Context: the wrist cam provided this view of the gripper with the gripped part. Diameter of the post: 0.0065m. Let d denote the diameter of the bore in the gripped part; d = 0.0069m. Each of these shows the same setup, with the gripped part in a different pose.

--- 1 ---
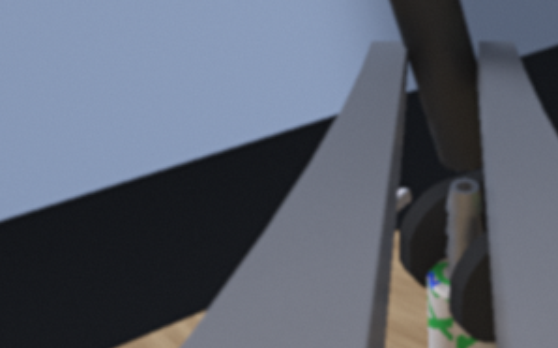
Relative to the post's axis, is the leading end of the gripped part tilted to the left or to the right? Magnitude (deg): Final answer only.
13.7 degrees right
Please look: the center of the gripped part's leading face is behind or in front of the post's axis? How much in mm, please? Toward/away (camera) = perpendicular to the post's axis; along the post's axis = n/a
2.5 mm behind
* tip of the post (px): (464, 186)
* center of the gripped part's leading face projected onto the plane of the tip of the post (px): (469, 179)
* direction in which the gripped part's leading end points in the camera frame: [0.24, 0.82, 0.52]
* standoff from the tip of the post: 5.6 mm

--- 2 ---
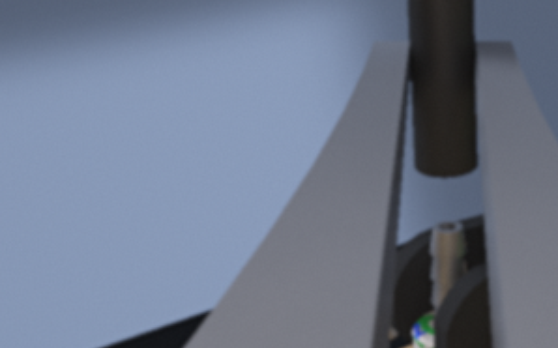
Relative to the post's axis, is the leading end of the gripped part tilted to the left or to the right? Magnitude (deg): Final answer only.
0.3 degrees right
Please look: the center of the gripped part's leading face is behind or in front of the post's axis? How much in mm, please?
0.1 mm behind
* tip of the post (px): (447, 226)
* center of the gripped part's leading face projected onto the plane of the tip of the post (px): (447, 226)
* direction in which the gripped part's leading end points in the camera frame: [0.03, 0.97, 0.24]
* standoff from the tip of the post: 10.9 mm

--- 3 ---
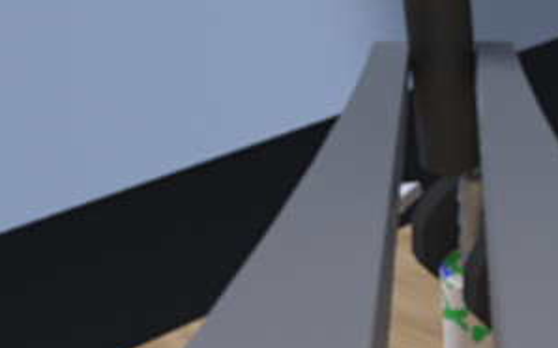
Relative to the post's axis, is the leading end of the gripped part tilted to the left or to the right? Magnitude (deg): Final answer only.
2.9 degrees right
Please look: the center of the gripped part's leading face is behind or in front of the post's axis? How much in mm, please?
0.3 mm behind
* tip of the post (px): (475, 175)
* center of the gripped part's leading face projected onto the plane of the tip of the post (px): (452, 175)
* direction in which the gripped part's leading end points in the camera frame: [0.08, 0.91, 0.41]
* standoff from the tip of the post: 2.9 mm

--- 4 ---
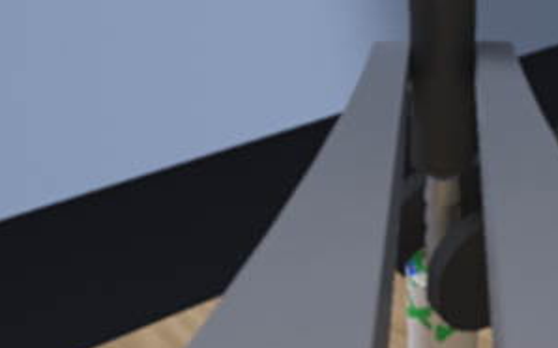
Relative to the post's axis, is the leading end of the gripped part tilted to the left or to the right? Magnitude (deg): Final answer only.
0.0 degrees
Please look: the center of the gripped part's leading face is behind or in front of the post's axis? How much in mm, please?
0.0 mm
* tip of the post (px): (442, 173)
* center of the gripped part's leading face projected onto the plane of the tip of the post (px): (442, 173)
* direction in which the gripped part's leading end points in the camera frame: [0.00, 0.92, 0.40]
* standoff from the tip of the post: 2.5 mm

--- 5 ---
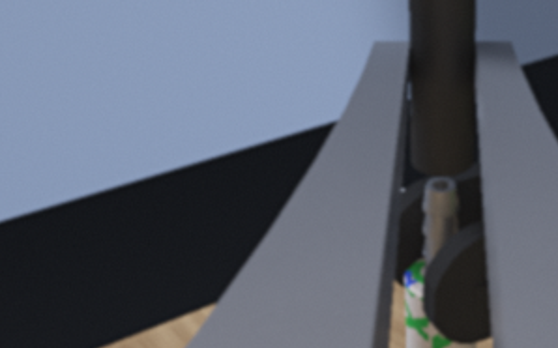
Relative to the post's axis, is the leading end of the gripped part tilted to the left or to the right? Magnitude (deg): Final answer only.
0.0 degrees
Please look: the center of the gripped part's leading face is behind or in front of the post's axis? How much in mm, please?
1.1 mm behind
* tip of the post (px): (441, 184)
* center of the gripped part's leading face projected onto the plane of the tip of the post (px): (442, 181)
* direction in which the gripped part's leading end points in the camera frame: [0.00, 0.92, 0.40]
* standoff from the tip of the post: 4.0 mm
